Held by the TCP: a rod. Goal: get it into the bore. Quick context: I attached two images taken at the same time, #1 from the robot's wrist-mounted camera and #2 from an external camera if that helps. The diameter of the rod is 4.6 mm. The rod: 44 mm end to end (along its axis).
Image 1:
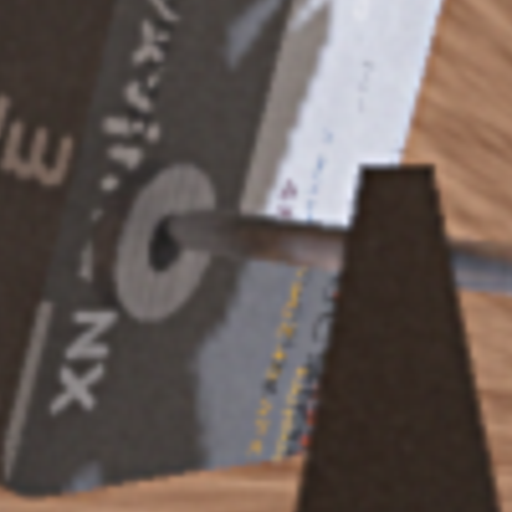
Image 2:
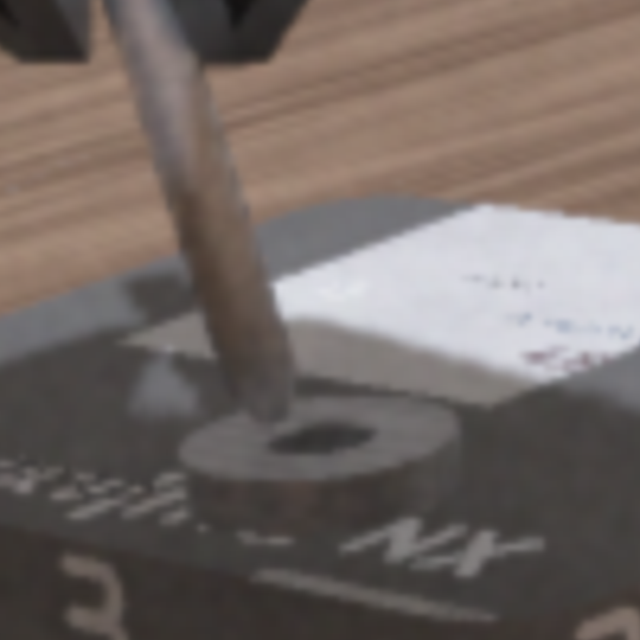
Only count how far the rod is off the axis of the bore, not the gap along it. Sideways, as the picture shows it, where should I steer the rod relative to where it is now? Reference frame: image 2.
Further right

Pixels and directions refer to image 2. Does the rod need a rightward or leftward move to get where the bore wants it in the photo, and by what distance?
Rightward, 2.5 mm

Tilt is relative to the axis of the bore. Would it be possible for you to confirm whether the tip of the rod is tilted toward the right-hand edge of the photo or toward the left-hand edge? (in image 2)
It is tilted toward the right-hand edge.

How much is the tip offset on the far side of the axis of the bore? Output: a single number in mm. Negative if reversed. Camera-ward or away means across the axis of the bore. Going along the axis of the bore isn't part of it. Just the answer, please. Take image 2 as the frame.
0.4

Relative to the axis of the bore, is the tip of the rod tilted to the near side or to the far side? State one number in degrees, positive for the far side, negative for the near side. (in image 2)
-2
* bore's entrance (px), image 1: (168, 243)
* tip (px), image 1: (174, 226)
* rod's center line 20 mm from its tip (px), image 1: (333, 247)
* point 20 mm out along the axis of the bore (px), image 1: (331, 297)
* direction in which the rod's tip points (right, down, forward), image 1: [-0.82, -0.07, 0.56]
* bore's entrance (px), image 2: (319, 437)
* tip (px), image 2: (274, 419)
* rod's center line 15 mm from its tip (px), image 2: (199, 182)
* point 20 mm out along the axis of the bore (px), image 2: (284, 108)
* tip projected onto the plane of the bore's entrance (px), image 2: (276, 440)
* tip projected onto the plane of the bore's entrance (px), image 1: (164, 223)

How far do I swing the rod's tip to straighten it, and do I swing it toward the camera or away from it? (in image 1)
8°, toward the camera

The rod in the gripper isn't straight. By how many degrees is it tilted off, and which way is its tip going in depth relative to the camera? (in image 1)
8°, tip away from the camera
